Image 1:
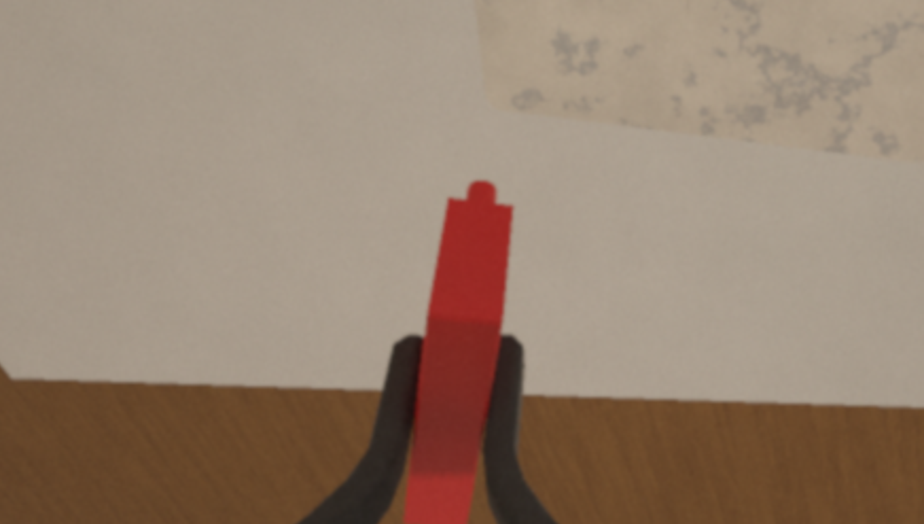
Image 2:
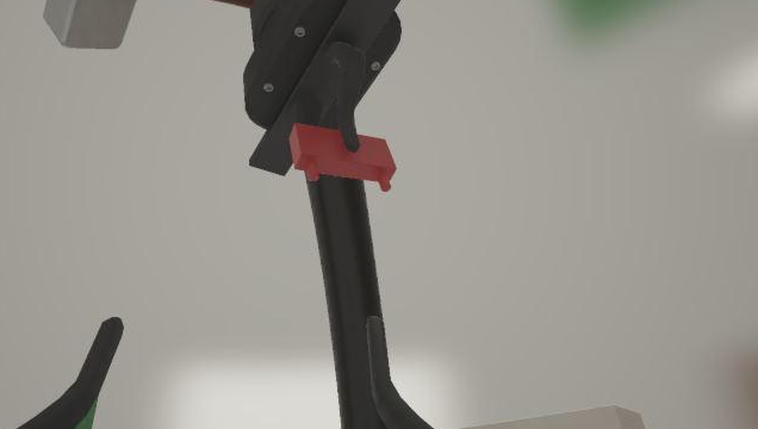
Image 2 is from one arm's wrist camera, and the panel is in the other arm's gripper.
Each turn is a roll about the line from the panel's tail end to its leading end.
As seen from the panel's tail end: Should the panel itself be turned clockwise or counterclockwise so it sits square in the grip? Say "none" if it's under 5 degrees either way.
counterclockwise
